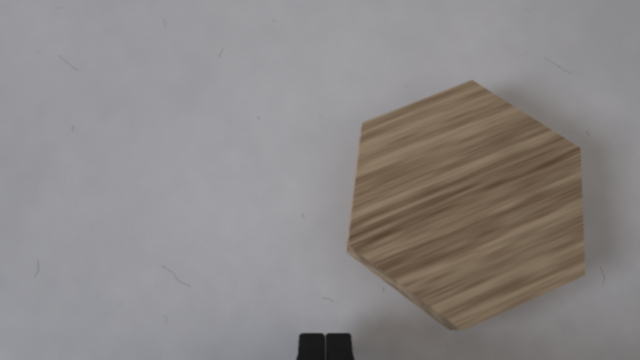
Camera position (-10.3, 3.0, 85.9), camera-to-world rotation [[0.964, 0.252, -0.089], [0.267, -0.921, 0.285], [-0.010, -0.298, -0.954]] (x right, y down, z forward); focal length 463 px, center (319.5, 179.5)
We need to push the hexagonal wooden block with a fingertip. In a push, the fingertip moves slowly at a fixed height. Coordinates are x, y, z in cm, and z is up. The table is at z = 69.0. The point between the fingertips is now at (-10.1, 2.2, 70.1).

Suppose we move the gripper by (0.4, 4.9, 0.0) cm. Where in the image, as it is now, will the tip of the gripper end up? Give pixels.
(373, 211)

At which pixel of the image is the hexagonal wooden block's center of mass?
(460, 201)

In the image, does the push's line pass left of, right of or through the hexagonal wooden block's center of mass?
Left of it

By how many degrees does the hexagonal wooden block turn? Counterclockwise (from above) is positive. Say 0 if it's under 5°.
-20
